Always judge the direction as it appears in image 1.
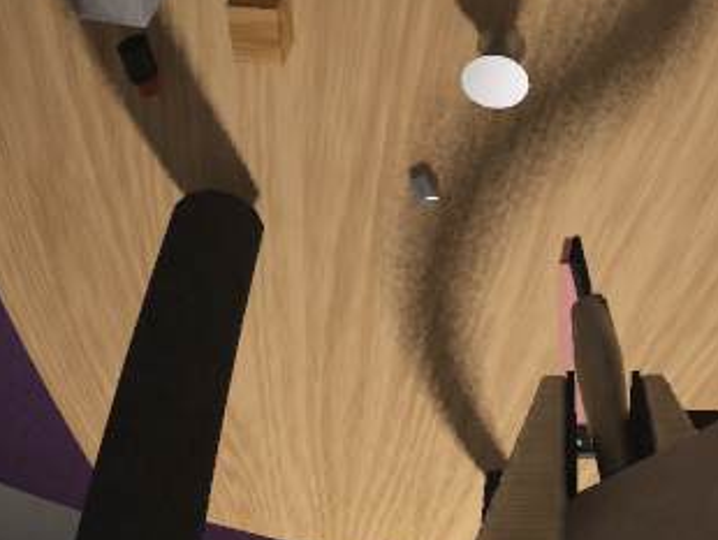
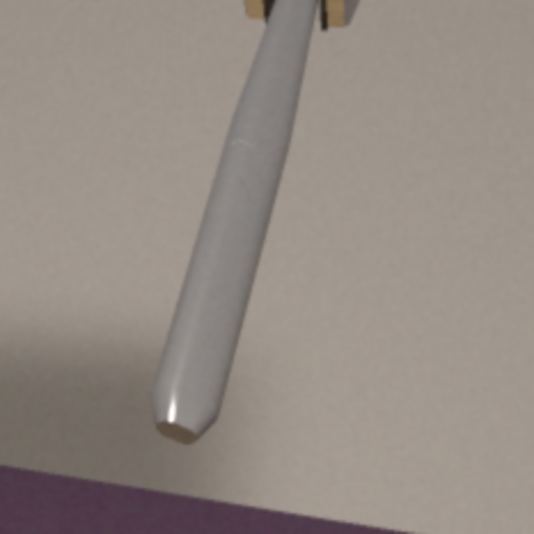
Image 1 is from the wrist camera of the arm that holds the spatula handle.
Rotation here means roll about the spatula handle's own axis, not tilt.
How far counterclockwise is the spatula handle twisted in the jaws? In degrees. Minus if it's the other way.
29
